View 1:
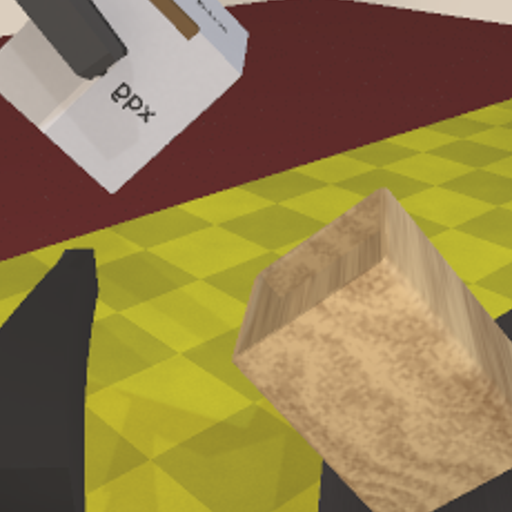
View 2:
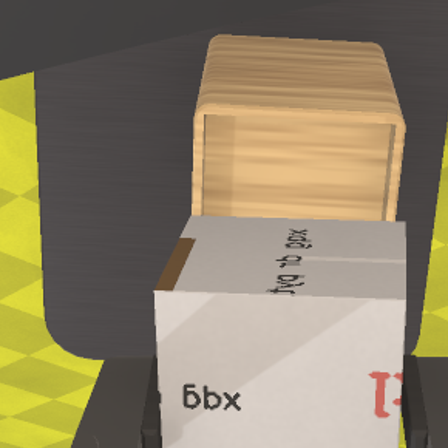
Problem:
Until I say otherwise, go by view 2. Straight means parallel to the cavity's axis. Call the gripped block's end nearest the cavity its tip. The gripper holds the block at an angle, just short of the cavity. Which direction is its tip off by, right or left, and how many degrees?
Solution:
Right, 5 degrees
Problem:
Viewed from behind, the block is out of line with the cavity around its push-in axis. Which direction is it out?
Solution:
Counterclockwise
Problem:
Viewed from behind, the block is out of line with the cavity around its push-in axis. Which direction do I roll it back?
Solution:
Clockwise
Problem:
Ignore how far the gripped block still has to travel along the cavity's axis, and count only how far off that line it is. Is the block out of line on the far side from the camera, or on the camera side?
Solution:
On the far side from the camera, 1 mm.
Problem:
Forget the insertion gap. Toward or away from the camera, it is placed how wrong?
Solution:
Too far away from the camera
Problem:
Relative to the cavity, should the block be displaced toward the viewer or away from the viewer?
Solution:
Toward the viewer
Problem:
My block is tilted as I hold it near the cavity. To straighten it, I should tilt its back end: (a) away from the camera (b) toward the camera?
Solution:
a
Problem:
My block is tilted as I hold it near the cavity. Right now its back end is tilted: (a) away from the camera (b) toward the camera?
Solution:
b
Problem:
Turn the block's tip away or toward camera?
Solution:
toward
